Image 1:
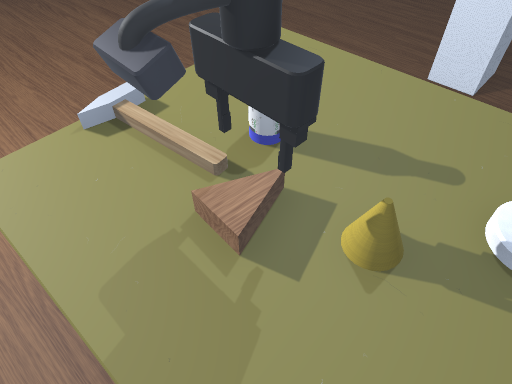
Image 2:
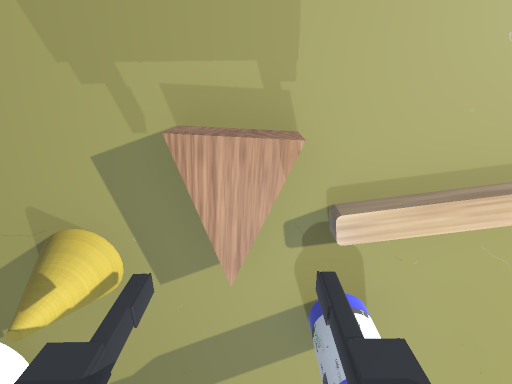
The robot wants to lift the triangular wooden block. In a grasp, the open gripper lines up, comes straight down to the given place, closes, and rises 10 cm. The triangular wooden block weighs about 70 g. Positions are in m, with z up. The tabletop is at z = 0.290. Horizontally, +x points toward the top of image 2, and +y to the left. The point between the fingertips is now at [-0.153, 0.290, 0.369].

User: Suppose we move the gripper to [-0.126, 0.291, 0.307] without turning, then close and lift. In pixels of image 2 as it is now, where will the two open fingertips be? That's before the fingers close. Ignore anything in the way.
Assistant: [178, 179] and [296, 178]

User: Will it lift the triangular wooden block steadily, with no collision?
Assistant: Yes.

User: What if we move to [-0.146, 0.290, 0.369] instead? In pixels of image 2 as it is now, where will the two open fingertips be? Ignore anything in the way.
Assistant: [150, 268] and [317, 266]

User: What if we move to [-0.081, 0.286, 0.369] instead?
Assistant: [136, 113] and [340, 110]

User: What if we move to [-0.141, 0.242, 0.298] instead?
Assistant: [259, 196] and [368, 195]

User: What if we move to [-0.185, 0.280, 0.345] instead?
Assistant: [191, 302] and [320, 300]

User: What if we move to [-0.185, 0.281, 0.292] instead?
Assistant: [204, 250] and [303, 249]

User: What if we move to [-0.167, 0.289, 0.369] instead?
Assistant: [158, 307] and [315, 305]

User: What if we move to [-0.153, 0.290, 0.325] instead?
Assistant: [178, 234] and [301, 232]

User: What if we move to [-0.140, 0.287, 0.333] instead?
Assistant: [177, 219] and [310, 217]
